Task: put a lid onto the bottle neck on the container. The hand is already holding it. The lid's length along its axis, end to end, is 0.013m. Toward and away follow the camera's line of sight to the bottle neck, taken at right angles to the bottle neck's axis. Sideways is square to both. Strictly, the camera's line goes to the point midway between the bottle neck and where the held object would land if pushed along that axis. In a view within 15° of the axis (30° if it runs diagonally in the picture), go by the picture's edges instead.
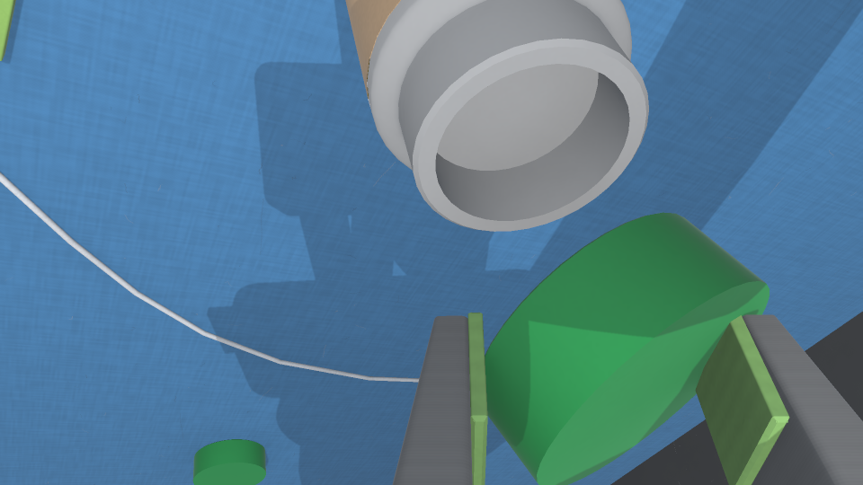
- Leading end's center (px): [586, 319]
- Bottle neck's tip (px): [533, 151]
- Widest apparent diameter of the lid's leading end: 276 px
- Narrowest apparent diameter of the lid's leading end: 101 px
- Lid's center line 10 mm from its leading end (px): [636, 372]
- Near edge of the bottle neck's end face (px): [495, 64]
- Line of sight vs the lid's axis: 69.5°
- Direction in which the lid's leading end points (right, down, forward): [-0.53, -0.63, 0.57]
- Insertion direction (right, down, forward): [-0.20, -0.74, 0.64]

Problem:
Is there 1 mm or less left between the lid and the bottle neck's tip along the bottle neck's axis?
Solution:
No
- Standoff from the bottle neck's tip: 18.0 mm
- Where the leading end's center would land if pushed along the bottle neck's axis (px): [545, 227]

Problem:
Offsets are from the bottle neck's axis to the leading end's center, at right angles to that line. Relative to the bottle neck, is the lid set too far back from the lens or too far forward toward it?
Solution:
Too far back from the lens, 16.7 mm.
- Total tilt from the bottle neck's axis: 20.4°
